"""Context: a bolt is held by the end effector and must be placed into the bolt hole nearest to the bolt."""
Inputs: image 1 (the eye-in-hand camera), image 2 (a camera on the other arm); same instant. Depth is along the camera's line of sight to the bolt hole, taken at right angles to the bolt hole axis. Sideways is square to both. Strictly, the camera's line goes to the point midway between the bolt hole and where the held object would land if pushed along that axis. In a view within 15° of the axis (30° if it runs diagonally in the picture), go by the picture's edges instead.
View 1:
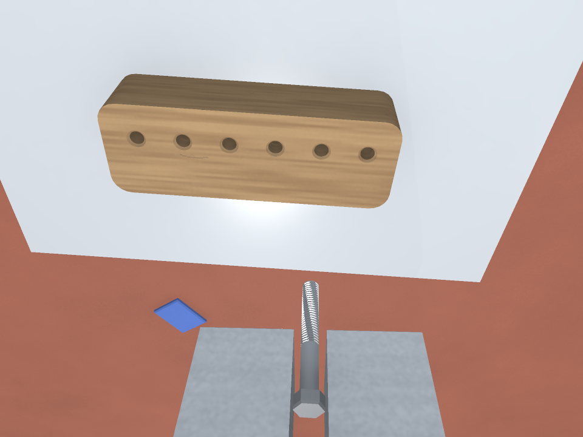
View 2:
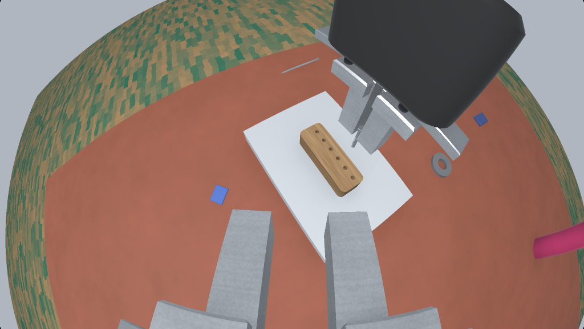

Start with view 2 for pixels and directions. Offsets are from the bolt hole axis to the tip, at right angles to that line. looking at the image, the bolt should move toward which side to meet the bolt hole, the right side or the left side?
the right side

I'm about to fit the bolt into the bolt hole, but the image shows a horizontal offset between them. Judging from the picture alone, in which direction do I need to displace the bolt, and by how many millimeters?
Right, 3.2 mm.

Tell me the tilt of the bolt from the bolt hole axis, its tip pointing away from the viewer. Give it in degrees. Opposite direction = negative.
0

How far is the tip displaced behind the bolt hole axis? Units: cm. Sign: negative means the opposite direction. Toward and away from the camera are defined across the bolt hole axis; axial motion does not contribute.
-0.21

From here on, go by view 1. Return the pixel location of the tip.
(310, 285)

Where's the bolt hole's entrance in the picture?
(321, 151)

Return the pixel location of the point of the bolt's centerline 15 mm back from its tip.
(309, 356)

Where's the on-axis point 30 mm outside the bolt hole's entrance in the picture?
(322, 233)

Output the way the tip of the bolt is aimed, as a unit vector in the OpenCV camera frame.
[0.04, -0.65, 0.76]

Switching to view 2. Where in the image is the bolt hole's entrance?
(345, 167)

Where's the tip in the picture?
(352, 146)

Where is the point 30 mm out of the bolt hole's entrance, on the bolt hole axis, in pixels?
(354, 152)

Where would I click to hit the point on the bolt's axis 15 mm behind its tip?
(358, 135)

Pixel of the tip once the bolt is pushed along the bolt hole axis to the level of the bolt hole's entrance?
(341, 167)

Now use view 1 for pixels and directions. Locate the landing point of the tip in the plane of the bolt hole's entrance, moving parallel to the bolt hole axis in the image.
(312, 162)
